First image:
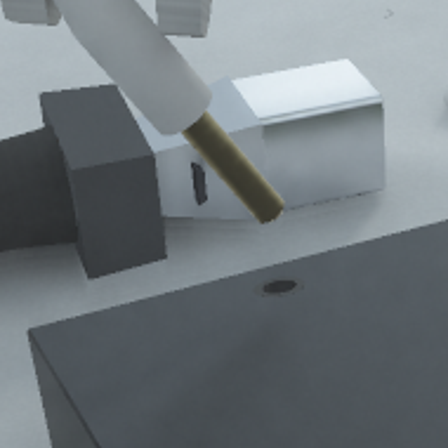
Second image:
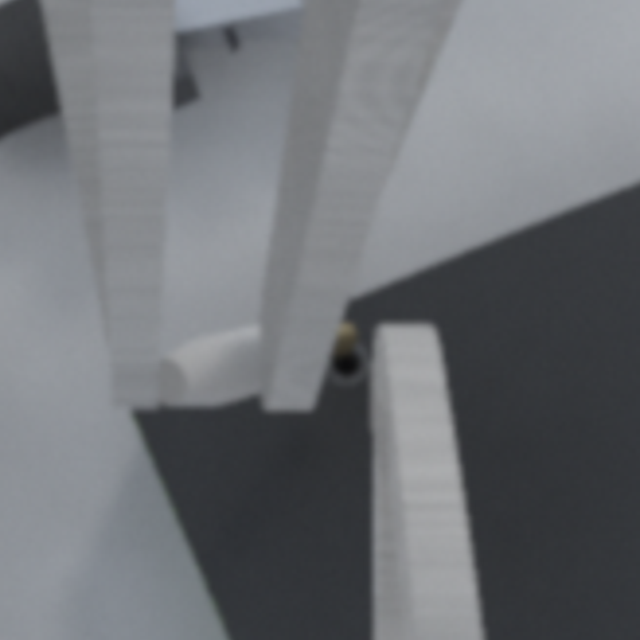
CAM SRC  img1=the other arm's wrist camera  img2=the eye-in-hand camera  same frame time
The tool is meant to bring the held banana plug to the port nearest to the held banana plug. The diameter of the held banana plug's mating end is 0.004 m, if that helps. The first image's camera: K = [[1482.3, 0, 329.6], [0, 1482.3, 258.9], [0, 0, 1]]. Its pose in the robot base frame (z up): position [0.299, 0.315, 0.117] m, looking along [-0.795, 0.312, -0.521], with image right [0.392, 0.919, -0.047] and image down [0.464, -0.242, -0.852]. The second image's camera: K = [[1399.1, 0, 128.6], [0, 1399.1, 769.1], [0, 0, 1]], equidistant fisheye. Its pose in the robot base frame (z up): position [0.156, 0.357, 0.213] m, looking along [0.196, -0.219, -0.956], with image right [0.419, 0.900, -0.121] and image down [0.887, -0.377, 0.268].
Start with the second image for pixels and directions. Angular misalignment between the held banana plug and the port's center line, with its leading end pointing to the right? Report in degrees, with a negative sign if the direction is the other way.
25.5
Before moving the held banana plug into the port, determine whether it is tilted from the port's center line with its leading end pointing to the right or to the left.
right
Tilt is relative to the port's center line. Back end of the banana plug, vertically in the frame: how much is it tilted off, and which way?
17.6°, down
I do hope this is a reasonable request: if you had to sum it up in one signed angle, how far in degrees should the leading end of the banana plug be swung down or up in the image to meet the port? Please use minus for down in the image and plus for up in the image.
-17.6°
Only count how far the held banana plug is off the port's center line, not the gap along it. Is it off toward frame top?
Yes
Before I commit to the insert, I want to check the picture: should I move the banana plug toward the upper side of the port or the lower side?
Move it toward the lower side in the picture.
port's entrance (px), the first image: [279, 287]
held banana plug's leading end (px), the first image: [273, 214]
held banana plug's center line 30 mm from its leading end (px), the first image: [119, 35]
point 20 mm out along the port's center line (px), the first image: [255, 129]
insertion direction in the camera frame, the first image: [0.13, 0.93, 0.35]
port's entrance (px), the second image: [346, 362]
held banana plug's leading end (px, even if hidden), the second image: [346, 337]
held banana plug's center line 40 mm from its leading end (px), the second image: [168, 381]
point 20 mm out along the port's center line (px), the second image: [338, 329]
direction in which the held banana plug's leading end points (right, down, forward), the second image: [0.59, -0.37, 0.72]
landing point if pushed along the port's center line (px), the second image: [349, 351]
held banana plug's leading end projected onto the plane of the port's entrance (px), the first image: [283, 282]
